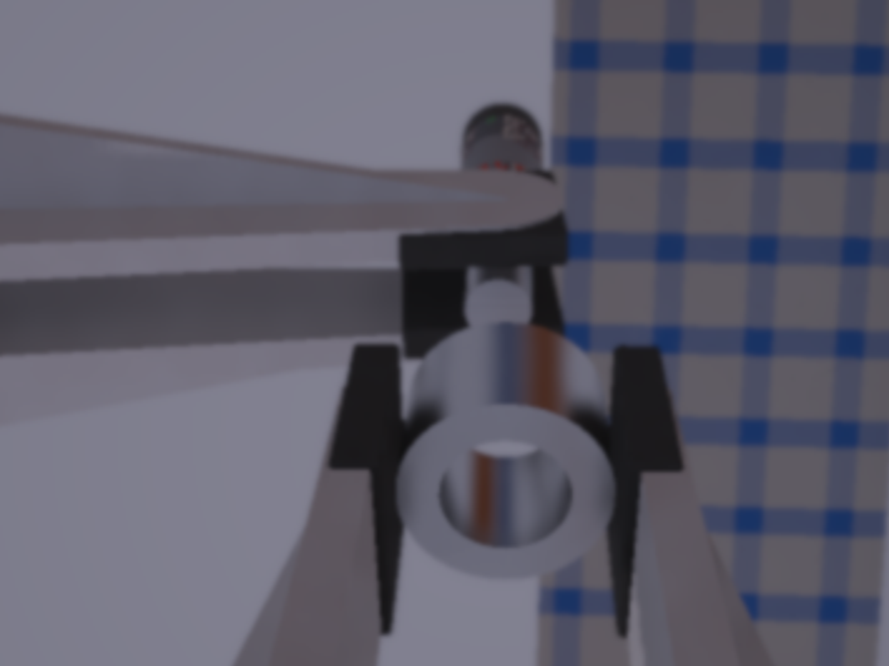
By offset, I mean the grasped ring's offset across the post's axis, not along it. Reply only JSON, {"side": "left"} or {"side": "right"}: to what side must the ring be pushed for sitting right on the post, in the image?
{"side": "left"}
